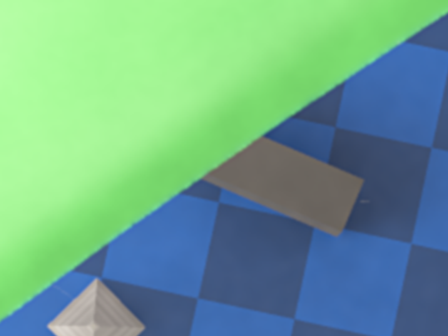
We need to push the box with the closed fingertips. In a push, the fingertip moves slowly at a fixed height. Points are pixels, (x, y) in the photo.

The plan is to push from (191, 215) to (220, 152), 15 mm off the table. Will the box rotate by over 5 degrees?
Yes.
